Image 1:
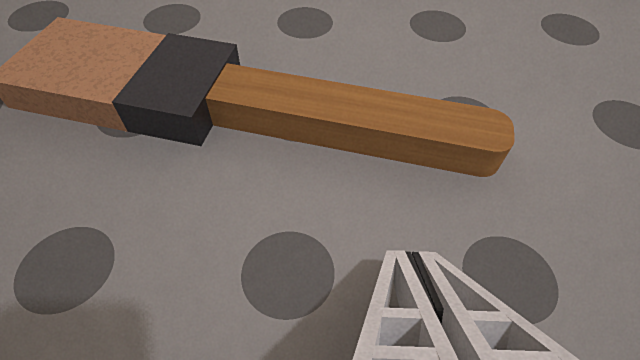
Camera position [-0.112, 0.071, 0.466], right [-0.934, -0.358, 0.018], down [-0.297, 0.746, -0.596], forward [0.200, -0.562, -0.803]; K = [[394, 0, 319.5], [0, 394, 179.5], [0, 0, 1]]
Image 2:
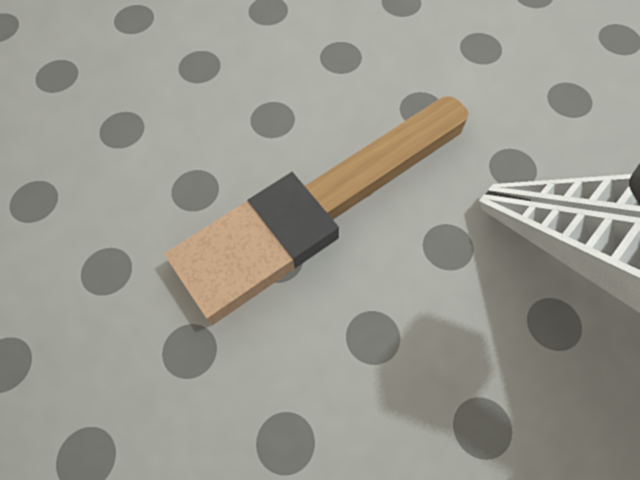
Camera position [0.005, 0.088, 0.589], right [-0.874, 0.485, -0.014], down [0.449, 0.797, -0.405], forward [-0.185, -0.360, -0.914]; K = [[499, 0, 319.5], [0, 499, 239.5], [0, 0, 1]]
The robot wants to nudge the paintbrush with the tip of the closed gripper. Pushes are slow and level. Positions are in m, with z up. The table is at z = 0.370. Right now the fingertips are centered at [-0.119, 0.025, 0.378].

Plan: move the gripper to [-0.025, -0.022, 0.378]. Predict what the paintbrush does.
It slides along with almost no turn.
